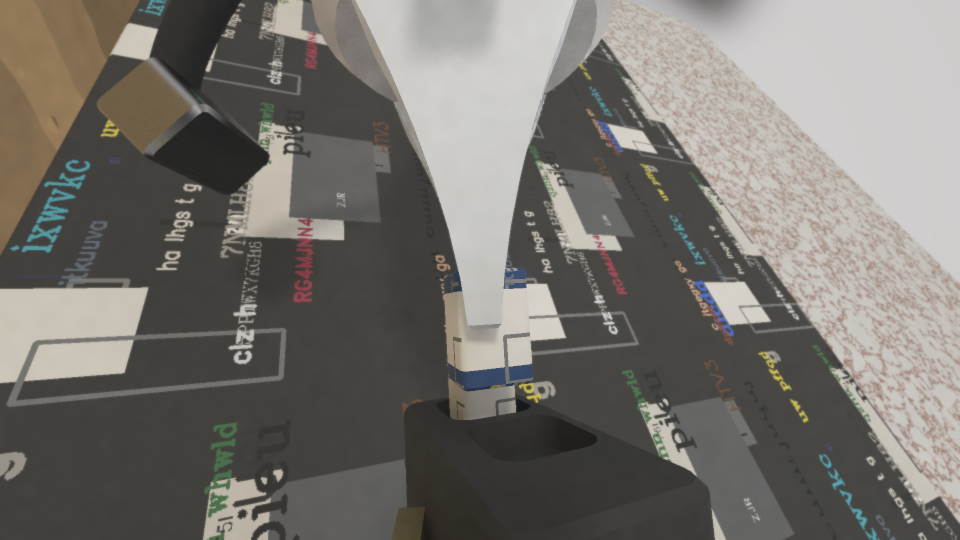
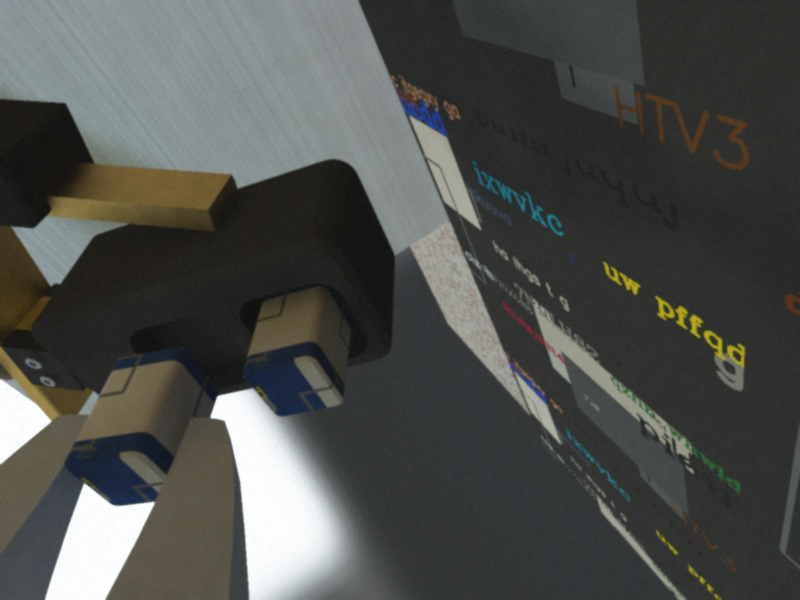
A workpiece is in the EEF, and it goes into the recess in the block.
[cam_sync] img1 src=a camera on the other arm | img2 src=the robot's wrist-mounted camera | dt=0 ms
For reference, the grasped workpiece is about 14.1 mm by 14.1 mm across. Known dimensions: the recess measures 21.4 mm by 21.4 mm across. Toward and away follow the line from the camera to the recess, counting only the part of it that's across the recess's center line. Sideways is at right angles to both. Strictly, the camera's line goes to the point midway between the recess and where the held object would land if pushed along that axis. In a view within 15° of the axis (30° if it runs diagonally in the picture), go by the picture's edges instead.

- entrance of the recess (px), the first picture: [528, 434]
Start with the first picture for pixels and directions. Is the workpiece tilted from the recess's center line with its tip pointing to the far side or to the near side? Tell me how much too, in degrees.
far side, 1°
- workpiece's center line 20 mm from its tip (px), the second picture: [129, 472]
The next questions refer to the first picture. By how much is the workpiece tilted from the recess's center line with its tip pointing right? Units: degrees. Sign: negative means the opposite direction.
0
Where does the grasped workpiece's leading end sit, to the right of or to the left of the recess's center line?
left
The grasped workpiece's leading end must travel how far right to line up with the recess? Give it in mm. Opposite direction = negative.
+7
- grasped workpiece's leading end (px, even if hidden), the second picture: [170, 375]
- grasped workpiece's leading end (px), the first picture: [488, 380]
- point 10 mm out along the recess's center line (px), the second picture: [179, 396]
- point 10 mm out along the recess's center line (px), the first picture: [525, 382]
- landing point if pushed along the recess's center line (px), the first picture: [492, 436]
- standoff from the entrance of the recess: 11 mm
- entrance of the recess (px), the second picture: [194, 357]
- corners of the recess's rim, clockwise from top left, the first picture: [460, 428], [547, 412], [610, 441], [501, 466]
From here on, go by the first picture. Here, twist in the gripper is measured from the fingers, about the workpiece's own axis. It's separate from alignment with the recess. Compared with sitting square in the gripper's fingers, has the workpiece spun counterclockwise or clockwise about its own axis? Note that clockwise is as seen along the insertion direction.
counterclockwise
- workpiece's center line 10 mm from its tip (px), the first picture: [485, 330]
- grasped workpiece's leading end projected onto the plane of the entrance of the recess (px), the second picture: [187, 333]
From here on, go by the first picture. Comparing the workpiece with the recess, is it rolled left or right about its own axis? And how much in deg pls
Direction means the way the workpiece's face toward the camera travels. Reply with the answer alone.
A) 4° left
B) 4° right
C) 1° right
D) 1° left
A
